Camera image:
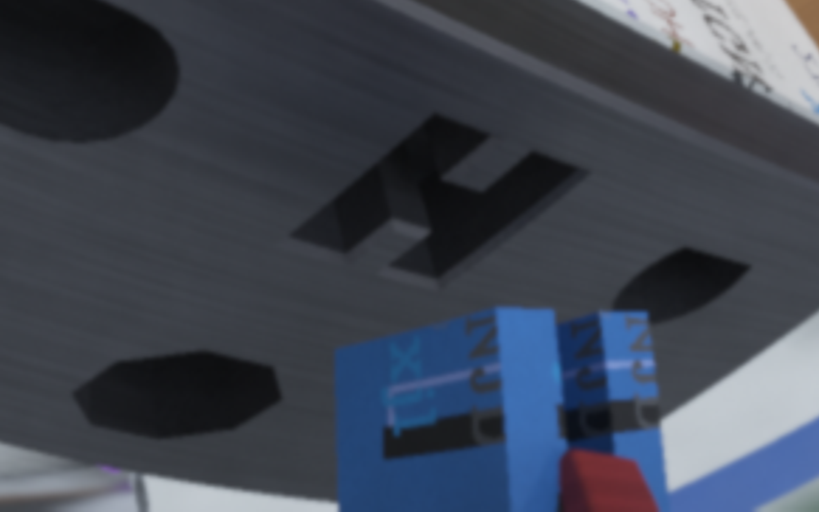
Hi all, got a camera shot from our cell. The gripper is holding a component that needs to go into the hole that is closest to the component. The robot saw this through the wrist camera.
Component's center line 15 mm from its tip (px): (502, 473)

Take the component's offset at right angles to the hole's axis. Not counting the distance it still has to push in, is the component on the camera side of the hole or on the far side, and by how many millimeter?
On the far side, 2.1 mm.

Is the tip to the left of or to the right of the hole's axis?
Right

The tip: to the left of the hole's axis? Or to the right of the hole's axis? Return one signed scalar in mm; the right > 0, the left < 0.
+1.6
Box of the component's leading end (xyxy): [335, 308, 645, 355]
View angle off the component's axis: 81°
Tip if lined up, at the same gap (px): (474, 331)
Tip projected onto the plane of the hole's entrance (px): (454, 217)

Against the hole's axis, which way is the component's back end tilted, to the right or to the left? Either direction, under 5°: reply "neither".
Left

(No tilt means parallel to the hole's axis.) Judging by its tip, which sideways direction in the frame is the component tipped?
Right
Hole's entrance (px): (437, 212)
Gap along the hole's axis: 15.9 mm

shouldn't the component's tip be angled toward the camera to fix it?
no

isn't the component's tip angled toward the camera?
yes
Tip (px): (491, 335)
